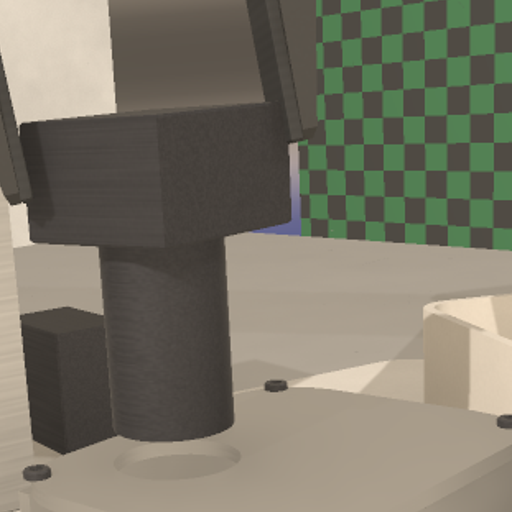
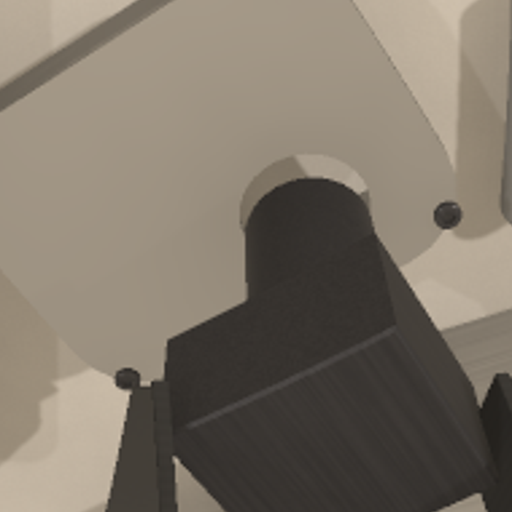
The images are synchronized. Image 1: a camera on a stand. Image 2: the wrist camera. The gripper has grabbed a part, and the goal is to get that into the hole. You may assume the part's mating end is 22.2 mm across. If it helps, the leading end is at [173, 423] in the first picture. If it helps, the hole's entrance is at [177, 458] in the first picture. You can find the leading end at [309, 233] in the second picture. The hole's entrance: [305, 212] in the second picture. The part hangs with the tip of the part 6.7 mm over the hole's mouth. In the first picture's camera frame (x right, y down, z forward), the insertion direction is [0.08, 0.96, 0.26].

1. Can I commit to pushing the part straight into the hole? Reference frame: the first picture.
Yes. It's lined up and straight, so push it straight in.
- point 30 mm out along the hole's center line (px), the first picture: [166, 299]
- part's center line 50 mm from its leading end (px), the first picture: [154, 146]
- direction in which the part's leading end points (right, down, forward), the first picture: [0.08, 0.96, 0.26]
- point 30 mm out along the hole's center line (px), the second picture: [318, 313]
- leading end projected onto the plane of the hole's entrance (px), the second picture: [306, 213]
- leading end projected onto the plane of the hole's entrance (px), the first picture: [176, 458]
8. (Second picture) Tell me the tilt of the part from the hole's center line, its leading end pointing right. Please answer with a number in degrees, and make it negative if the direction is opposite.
0
